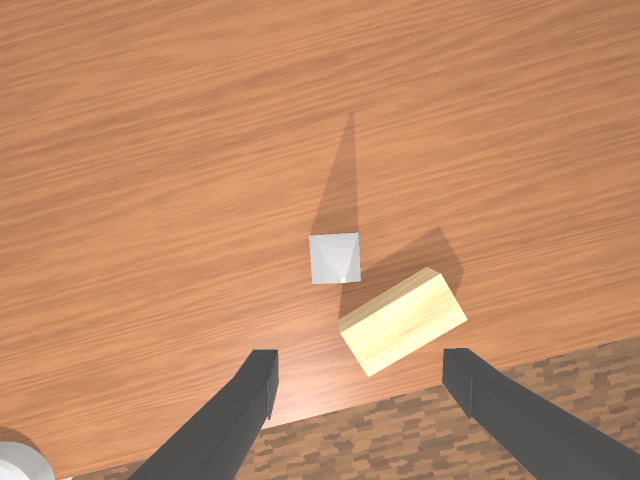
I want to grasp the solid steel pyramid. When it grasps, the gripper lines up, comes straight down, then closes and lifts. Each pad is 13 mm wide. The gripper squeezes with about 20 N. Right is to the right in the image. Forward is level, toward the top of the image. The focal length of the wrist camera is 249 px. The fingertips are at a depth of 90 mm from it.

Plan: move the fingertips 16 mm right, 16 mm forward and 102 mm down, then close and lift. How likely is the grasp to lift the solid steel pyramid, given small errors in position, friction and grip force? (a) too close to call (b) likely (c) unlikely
a

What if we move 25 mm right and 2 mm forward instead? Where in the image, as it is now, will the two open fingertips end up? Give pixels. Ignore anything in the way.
[349, 361] and [512, 360]

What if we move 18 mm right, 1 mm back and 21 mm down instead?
[325, 340] and [458, 339]
